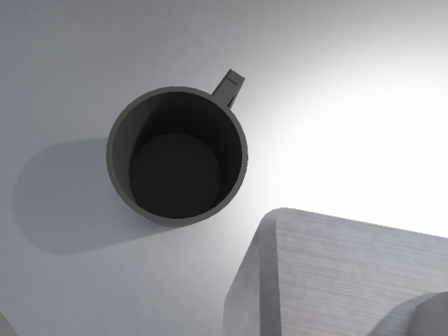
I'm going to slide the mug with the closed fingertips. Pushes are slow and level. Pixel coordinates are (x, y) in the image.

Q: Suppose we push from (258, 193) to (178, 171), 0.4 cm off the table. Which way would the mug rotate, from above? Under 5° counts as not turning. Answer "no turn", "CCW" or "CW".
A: no turn
